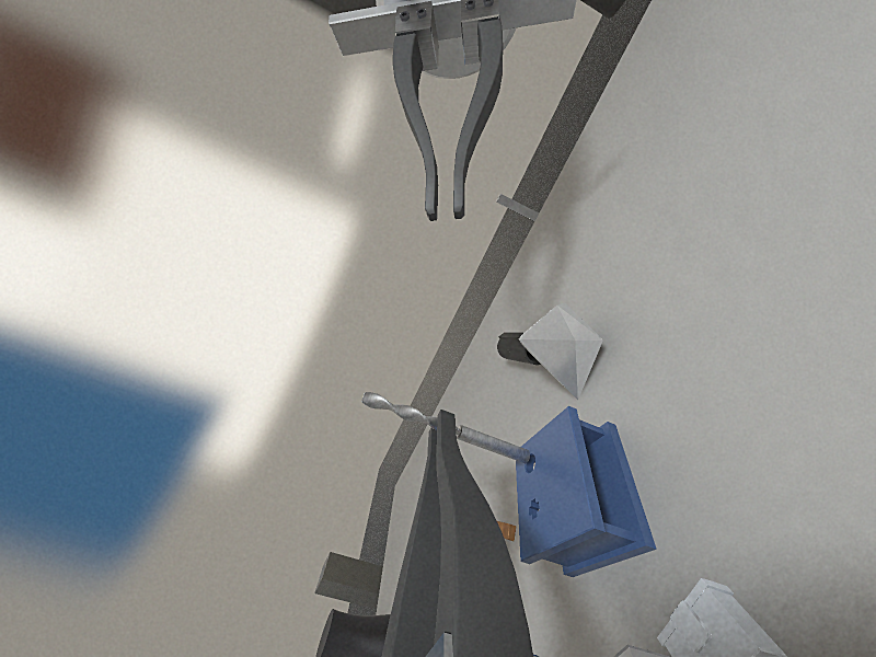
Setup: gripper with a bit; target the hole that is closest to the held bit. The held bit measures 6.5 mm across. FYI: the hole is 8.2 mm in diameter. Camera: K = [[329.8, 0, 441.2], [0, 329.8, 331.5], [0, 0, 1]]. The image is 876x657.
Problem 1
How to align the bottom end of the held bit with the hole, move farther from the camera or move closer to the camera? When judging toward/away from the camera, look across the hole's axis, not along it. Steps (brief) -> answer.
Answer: Leading end at (527, 456), hole at (529, 463)
Gap along the axis ≈ 0.3 mm
Pushed straight in, it lands at (527, 457)
Its miss has a component of 3.8 px farther from the camera
Scale that way ≈ 1.11 px/mm
Offset = 3.8 / 1.11 = 3.4 mm
So: Closer

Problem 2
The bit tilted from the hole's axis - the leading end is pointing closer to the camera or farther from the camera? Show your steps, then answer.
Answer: If it were straight, the bit would be seen about 60° from end-on
It's seen about 58° from end-on
Its tail end leans 60 - 58 = 2° closer to the camera, so its leading end points farther from the camera
So: Farther

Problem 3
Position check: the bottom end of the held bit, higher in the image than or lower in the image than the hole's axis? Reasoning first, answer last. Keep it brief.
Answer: Leading end at (527, 456), hole at (529, 463)
Gap along the axis ≈ 0.3 mm
Pushed straight in, it lands at (527, 457)
Its miss has a component of 5.1 px up in the image
Scale that way ≈ 2.19 px/mm
Offset = 5.1 / 2.19 = 2.3 mm
So: Higher
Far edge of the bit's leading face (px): (524, 455)
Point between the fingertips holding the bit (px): (441, 420)
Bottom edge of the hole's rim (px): (527, 472)
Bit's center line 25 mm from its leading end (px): (481, 440)
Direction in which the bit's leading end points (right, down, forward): [0.90, 0.39, 0.20]
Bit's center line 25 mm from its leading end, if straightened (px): (480, 440)
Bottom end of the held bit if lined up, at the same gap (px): (529, 463)
